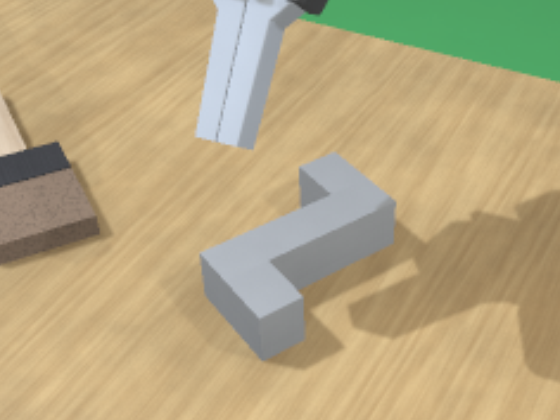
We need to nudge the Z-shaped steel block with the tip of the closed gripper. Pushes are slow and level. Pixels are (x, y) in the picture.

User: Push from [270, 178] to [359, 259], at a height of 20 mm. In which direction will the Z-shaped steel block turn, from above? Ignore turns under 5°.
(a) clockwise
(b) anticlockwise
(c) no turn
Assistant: a
